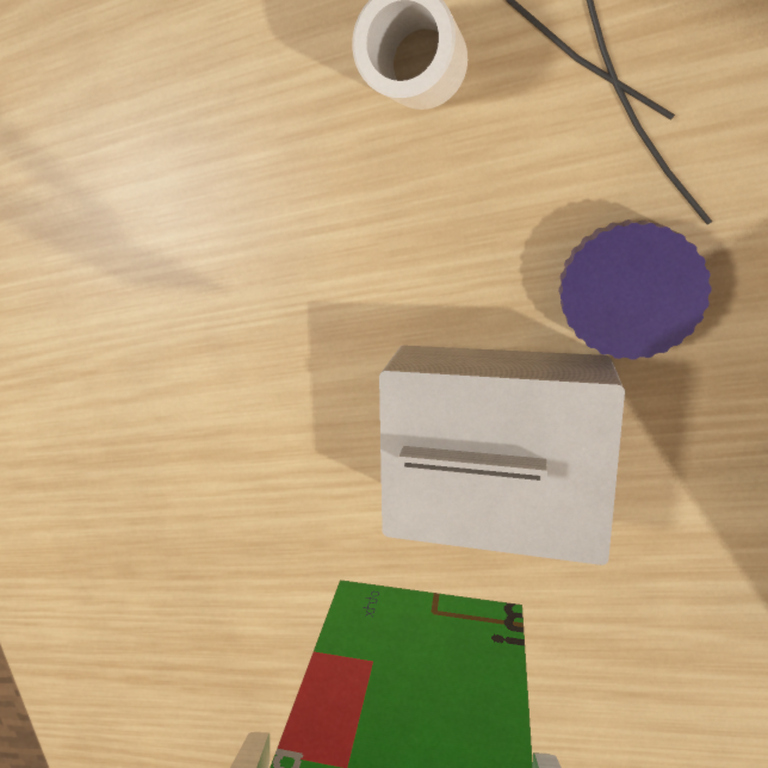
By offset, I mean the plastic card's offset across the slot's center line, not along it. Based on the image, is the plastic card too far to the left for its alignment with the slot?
Yes
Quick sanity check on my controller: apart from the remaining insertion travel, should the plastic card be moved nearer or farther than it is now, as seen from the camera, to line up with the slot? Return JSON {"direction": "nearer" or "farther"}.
{"direction": "nearer"}
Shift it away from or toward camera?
Toward
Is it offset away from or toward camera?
Away
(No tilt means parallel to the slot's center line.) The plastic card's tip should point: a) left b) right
b
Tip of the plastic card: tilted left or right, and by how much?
Left by 3.0°
